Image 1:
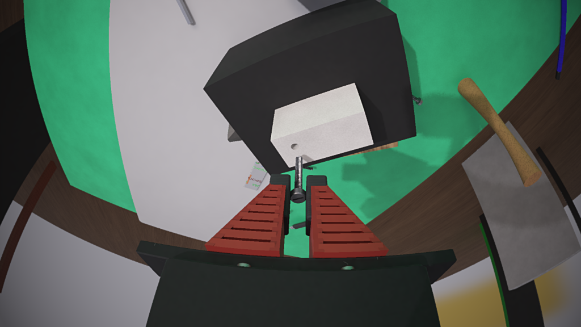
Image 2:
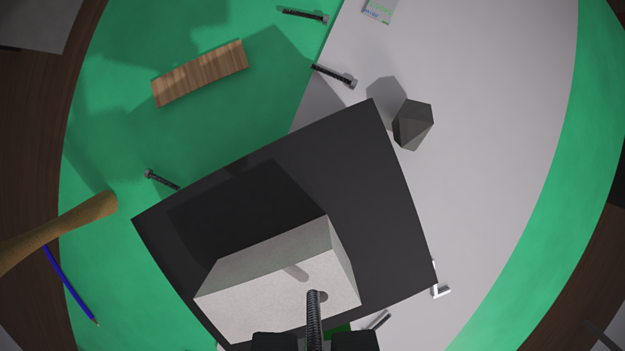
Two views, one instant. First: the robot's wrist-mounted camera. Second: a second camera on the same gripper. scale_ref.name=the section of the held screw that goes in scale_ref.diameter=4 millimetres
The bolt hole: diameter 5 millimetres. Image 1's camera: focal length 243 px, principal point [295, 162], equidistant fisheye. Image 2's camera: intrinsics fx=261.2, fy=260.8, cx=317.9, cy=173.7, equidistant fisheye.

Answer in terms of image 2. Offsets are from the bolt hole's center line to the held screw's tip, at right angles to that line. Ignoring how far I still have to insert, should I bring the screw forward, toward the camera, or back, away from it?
I should bring it back.
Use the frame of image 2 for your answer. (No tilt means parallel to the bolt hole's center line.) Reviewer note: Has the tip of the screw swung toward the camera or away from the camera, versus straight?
The tip has swung 8° toward the camera.
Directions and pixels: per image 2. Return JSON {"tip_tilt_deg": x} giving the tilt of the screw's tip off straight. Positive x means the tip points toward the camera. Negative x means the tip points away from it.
{"tip_tilt_deg": 8}
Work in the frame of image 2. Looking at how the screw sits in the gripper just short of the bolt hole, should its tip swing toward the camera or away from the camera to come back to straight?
Its tip should swing 8° away from the camera.
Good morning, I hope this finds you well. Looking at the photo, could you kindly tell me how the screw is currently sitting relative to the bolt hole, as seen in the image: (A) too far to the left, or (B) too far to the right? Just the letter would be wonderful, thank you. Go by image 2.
A
